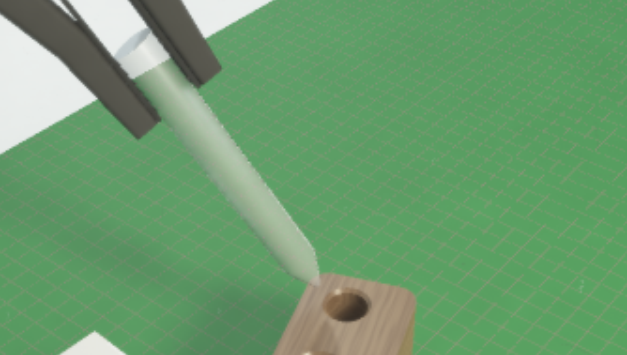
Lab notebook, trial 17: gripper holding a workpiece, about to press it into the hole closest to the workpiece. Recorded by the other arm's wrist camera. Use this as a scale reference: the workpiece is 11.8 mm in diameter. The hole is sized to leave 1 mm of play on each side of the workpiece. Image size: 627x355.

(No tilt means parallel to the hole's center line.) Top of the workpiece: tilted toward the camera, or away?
Away

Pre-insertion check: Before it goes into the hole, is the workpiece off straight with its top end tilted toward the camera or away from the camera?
Its top end is tilted 4° away from the camera.

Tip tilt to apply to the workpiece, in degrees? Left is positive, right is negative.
+30°
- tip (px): x=316, y=283
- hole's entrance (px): x=346, y=304
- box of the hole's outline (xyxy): [326, 290, 367, 319]
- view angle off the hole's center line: 47°
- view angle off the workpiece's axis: 58°
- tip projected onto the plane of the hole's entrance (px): x=317, y=298
